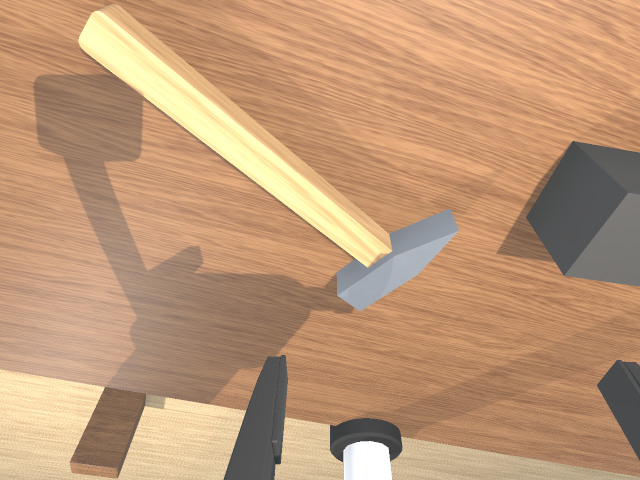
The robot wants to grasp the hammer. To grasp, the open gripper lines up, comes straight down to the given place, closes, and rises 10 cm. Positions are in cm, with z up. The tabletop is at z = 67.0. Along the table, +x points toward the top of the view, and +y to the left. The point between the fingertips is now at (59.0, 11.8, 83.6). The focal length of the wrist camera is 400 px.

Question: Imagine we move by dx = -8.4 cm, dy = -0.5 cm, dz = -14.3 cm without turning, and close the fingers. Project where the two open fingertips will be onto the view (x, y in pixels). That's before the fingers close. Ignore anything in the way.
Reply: (316, 260) and (455, 262)

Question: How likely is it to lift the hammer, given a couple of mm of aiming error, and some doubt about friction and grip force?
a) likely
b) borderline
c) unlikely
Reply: a

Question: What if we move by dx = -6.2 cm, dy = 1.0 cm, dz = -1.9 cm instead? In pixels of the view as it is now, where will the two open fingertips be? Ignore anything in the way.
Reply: (276, 409) and (499, 412)

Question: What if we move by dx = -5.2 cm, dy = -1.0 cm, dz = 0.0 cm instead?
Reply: (319, 442) and (572, 447)
